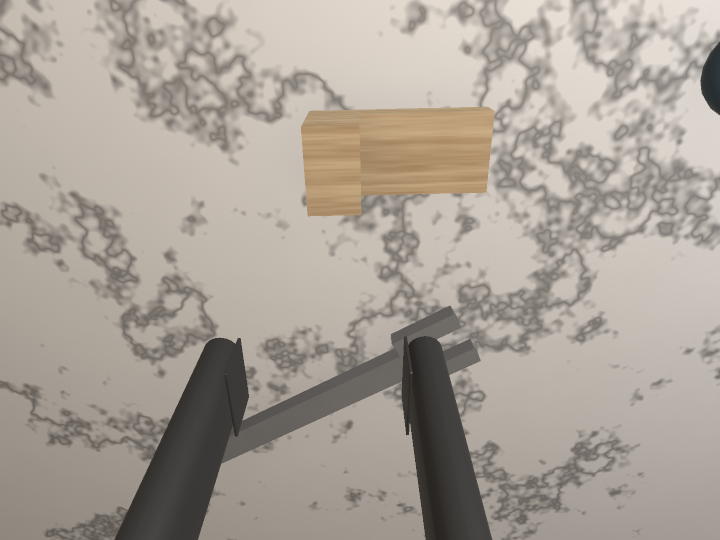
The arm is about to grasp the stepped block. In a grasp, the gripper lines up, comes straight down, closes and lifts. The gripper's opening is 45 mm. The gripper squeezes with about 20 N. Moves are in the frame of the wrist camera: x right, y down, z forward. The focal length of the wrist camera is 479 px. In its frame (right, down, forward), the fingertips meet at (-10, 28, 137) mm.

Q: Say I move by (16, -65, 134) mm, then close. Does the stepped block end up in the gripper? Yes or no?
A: No

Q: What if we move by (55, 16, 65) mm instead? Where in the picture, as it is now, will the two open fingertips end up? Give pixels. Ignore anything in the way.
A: (412, 374) and (519, 373)

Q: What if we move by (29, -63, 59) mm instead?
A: (351, 183) and (461, 183)
